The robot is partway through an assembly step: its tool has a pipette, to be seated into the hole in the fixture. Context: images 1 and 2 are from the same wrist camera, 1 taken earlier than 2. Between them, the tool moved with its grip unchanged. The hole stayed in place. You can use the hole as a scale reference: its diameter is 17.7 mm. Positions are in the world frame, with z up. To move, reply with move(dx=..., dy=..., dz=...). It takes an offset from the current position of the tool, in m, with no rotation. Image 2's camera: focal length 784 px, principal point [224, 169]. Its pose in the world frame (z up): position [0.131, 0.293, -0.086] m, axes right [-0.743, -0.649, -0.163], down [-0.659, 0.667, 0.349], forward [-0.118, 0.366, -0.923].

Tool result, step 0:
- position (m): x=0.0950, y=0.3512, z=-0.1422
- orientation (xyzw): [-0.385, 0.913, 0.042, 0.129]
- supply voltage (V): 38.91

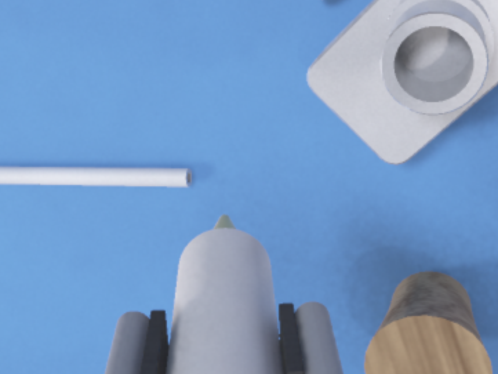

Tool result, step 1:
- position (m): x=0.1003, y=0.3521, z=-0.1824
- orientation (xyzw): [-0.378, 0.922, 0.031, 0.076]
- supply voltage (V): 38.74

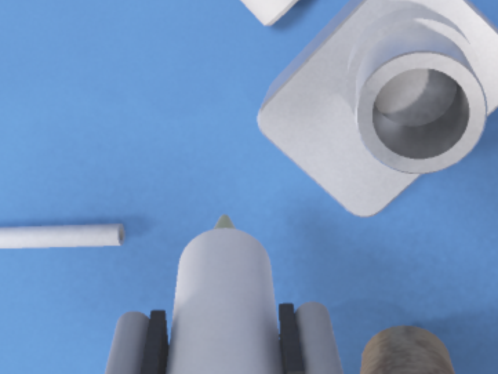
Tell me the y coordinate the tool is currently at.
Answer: 0.3521 m
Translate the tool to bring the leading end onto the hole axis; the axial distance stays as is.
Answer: move(dx=-0.0124, dy=-0.0413, dz=0.0000)
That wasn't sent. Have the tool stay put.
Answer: move(dx=0.0000, dy=0.0000, dz=0.0000)
